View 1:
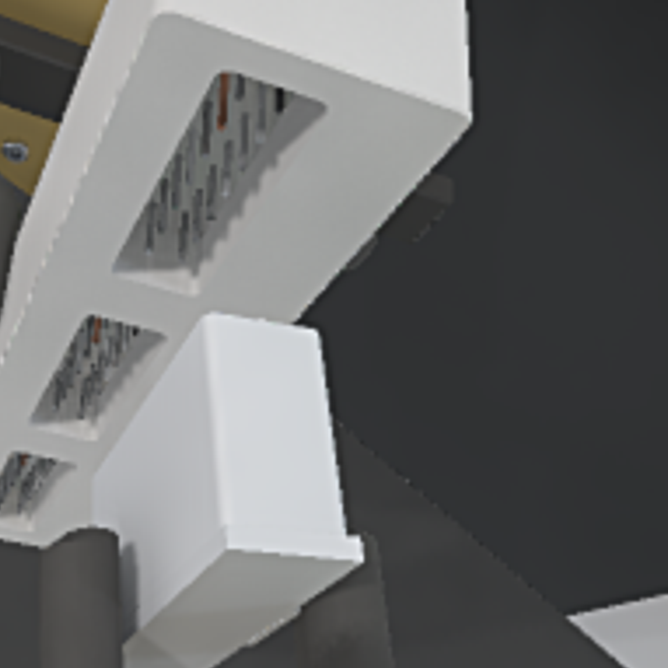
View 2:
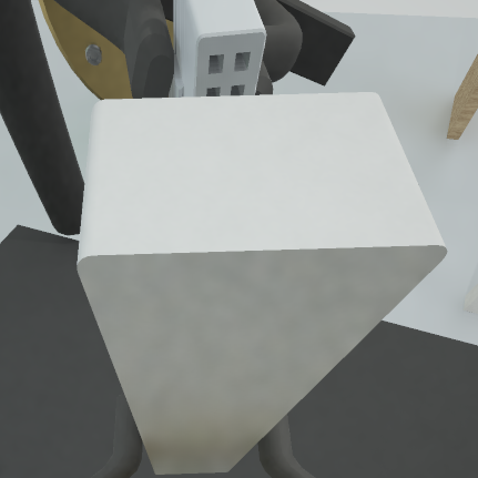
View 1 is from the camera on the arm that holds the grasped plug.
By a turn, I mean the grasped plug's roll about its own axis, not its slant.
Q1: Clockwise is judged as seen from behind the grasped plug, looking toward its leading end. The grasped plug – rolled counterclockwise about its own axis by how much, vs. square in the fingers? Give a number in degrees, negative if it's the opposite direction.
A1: -20

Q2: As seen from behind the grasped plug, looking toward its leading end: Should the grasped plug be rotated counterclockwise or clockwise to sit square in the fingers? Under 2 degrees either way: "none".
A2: counterclockwise

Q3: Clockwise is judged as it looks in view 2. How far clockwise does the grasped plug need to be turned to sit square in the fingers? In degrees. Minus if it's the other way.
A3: 20

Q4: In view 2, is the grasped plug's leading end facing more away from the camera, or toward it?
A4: toward

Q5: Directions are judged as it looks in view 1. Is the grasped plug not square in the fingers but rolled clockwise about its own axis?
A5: yes
